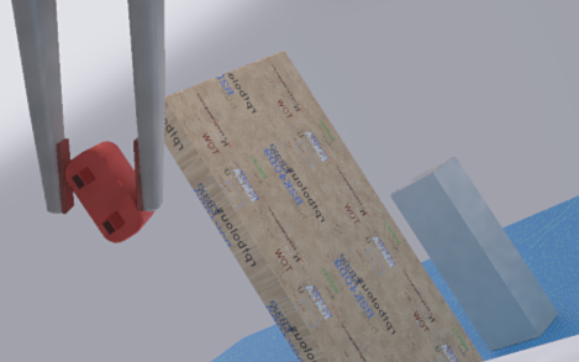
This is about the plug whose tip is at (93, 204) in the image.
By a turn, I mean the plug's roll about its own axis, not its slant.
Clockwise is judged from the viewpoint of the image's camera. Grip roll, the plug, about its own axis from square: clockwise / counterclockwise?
counterclockwise

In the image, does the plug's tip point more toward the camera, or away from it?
toward

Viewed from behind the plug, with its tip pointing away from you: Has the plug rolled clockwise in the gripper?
yes

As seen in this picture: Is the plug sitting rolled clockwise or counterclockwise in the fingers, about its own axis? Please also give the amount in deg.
counterclockwise, 31°

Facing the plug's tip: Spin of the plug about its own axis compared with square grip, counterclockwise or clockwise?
counterclockwise
